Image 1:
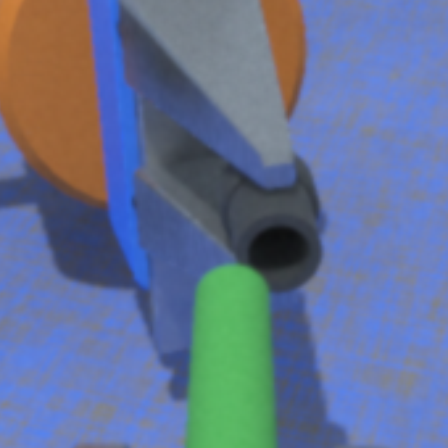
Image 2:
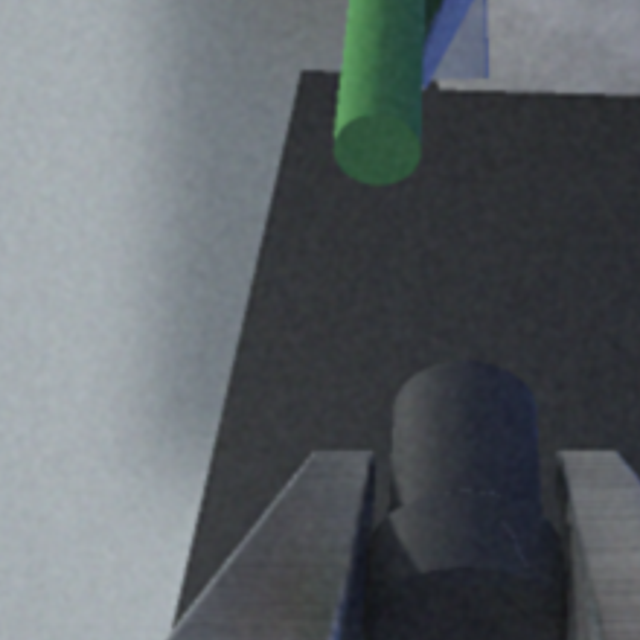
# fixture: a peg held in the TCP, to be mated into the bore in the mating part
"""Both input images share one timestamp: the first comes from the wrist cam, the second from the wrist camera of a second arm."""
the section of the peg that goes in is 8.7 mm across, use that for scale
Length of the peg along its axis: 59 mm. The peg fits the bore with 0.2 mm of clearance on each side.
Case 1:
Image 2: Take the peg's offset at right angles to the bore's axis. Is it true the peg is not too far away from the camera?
Yes

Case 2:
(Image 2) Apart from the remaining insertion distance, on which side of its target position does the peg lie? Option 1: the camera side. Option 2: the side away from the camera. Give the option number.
1

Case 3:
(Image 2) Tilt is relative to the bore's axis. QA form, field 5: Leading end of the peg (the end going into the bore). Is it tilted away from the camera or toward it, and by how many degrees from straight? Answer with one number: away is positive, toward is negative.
3°

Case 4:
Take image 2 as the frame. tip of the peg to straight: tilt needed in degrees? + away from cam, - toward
-3°

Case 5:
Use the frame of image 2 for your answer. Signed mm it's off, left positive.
9 mm
